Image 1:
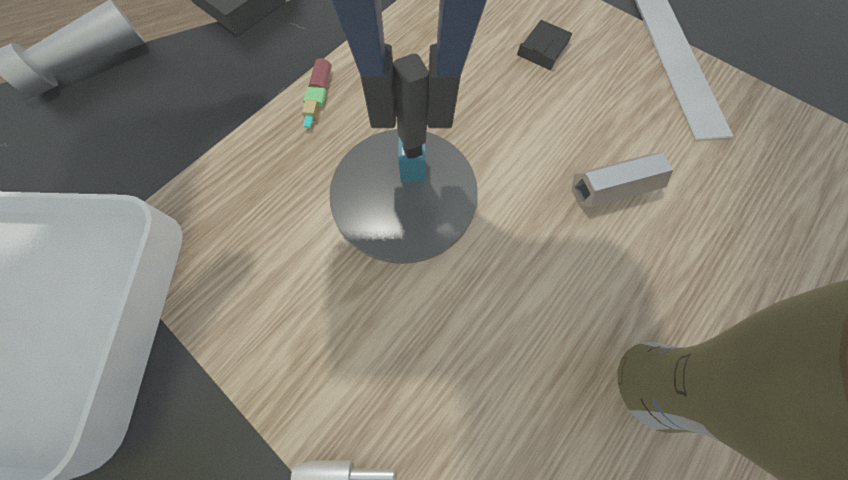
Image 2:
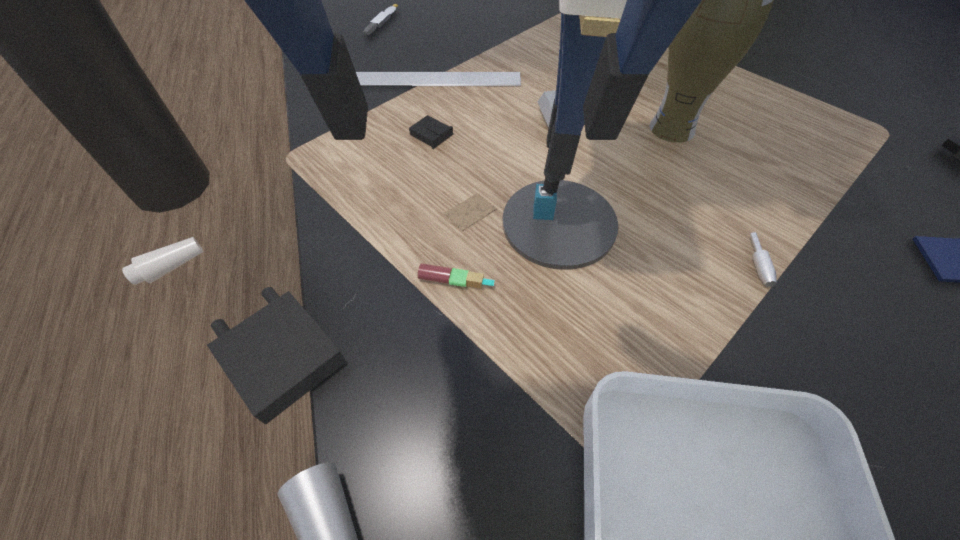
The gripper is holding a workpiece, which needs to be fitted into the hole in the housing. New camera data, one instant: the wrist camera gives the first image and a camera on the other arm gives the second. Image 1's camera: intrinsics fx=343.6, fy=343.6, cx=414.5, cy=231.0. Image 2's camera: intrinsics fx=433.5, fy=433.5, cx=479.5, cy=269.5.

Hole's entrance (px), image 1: [411, 148]
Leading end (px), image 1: [412, 151]
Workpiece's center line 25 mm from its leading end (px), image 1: [411, 119]
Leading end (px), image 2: [550, 190]
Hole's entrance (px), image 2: [546, 191]
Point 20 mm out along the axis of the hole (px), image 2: [550, 167]
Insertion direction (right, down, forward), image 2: [0.01, 0.58, 0.81]
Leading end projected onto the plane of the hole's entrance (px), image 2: [550, 191]
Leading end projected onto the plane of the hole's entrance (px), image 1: [412, 152]

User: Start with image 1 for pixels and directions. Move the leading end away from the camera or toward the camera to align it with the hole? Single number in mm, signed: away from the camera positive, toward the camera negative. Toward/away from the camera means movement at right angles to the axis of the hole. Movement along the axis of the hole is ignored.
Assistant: 2.5

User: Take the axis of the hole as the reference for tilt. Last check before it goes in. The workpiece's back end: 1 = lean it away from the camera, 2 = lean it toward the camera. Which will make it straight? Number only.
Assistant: 1

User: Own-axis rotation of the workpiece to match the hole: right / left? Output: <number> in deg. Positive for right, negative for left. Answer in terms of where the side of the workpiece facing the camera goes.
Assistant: -25

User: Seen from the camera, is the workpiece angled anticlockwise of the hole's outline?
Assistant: Yes
